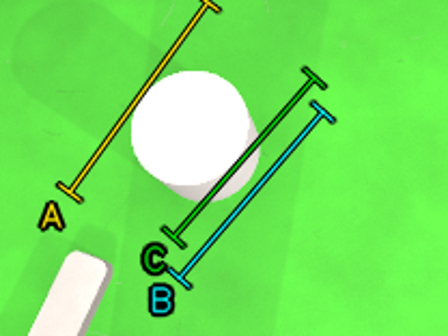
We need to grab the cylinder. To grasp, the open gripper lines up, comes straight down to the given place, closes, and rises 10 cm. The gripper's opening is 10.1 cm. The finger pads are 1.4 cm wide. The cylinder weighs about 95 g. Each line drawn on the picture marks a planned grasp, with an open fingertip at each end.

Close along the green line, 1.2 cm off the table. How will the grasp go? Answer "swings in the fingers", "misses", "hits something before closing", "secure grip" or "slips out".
secure grip
